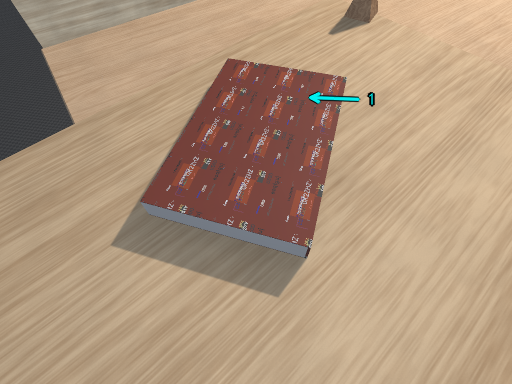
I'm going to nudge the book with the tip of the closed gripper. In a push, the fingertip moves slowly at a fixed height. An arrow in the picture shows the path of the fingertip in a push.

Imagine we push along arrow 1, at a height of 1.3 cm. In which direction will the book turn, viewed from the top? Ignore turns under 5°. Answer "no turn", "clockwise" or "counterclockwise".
counterclockwise
